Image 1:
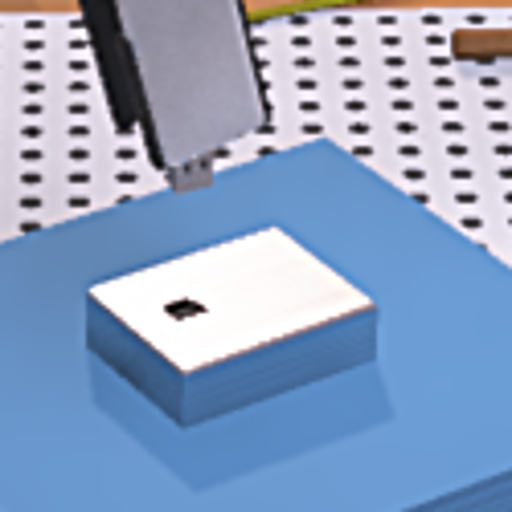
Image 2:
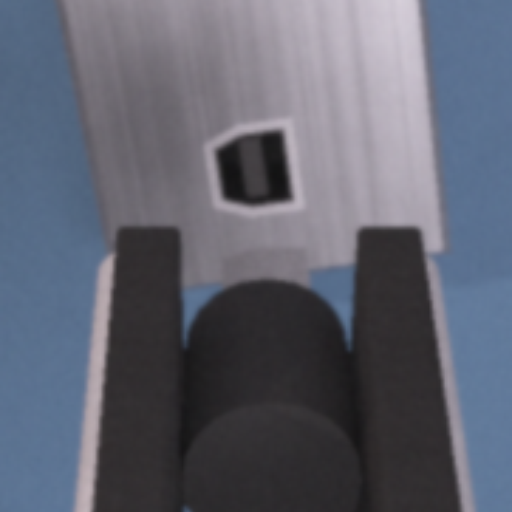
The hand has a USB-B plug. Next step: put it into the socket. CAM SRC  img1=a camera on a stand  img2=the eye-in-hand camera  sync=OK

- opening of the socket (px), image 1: (183,308)
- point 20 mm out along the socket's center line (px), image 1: (184,225)
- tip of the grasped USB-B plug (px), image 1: (187,182)
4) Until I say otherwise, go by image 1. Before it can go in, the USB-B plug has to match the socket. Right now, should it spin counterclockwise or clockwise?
counterclockwise
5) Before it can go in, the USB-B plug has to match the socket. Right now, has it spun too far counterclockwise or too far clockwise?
clockwise
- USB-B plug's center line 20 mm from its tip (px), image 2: (268,397)
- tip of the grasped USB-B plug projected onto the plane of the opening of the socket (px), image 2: (258,167)
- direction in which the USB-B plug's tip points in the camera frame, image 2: [0.00, -0.46, 0.89]
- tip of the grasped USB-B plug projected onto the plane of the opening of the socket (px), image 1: (186,309)
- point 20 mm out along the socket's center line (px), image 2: (256,246)
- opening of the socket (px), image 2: (253,170)
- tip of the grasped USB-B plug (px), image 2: (263,288)
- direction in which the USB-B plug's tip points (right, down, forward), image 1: [0.03, 0.84, 0.54]
